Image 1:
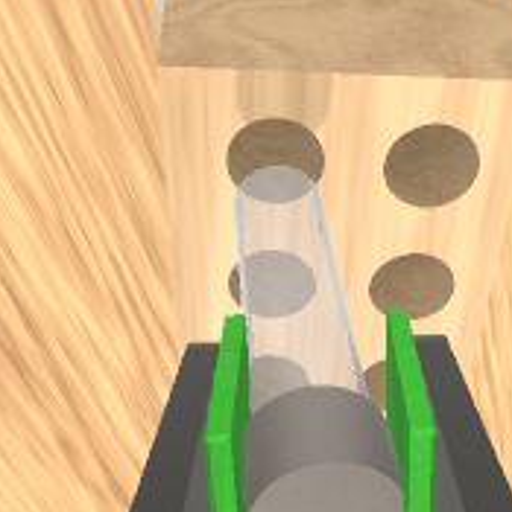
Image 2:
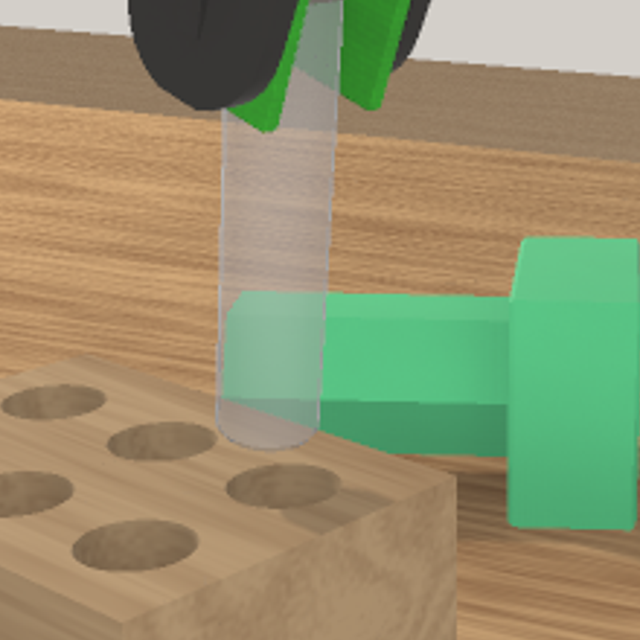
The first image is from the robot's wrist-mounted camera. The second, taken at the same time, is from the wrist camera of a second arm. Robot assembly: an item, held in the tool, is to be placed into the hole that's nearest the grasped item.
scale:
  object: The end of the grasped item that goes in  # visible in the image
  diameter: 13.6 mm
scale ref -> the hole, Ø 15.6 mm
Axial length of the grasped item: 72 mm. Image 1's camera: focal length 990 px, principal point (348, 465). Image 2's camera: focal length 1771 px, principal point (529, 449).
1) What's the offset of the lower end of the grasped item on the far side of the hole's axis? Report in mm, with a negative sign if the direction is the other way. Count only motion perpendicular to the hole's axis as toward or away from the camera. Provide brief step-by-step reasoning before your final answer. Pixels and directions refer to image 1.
Image 1: tip at (277, 204), hole at (275, 162)
Image 2: tip at (267, 428), hole at (284, 485)
Let g be the gap along the axis, d the offset away from image 1's camera, and s the offset to the right in image 1
s ≈ 0.2 mm
In image 1 it looks 6.3 mm out along the axis: 0.54 g + 0.84 d = 6.3
In image 2 it looks 7.7 mm out along the axis: 0.92 g + 0.27 d - 0.27 s = 7.7
Solving: g = 7.7 mm, d = 2.6 mm
=> 2.6
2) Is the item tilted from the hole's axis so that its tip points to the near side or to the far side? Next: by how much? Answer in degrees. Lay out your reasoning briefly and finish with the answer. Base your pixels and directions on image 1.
If it were straight, the item would be seen about 35° from end-on
It's seen about 26° from end-on
Its rear end leans 35 - 26 = 9° to the near side, so its tip points to the far side
=> 9° to the far side
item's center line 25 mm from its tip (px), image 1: (290, 285)
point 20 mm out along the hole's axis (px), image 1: (277, 240)
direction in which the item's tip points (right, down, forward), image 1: [-0.12, -0.64, 0.76]
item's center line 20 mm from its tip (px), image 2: (272, 292)
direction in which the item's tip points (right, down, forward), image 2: [-0.11, 0.86, 0.50]
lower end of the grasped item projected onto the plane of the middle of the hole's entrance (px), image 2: (269, 481)
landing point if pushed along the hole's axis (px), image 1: (276, 175)
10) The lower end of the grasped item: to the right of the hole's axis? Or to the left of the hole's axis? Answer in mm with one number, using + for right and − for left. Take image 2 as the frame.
-1.9
